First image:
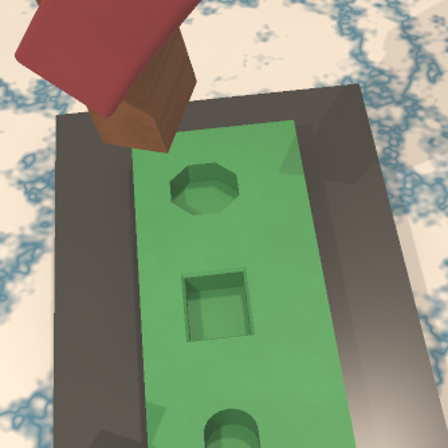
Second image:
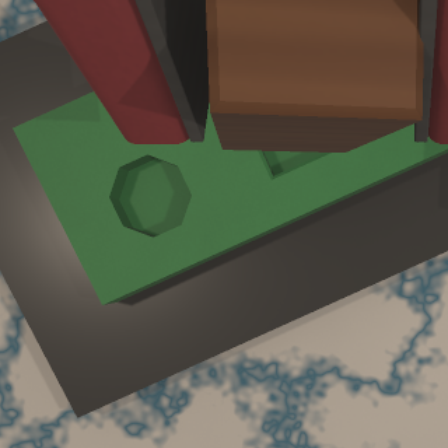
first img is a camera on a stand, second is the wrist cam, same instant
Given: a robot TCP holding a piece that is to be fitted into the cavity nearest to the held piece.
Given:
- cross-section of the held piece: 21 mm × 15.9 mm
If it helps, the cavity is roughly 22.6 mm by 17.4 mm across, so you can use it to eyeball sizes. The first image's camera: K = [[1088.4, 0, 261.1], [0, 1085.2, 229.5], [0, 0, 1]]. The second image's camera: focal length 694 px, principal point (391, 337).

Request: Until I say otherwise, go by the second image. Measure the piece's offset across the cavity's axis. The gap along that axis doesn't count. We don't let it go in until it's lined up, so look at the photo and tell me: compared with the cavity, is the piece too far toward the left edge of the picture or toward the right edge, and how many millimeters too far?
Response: Toward the right edge, 4.7 mm
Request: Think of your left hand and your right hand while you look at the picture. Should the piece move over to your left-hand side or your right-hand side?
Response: It should move over to the left-hand side.
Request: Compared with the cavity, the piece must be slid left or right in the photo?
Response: Left
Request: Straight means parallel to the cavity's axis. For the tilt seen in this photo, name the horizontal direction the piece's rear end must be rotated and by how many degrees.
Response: Left, 10°
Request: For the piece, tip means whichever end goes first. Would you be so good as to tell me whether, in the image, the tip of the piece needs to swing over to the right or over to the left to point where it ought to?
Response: It needs to swing 10° over to the right.
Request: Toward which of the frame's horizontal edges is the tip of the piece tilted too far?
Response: Toward the top edge
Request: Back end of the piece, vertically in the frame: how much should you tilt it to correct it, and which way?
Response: 4°, up
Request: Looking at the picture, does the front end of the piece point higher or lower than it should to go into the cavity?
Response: higher
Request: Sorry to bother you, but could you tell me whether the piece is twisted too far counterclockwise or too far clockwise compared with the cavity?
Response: Clockwise
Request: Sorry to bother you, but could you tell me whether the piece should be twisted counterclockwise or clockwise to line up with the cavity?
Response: Counterclockwise
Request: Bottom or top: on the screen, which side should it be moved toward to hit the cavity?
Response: top
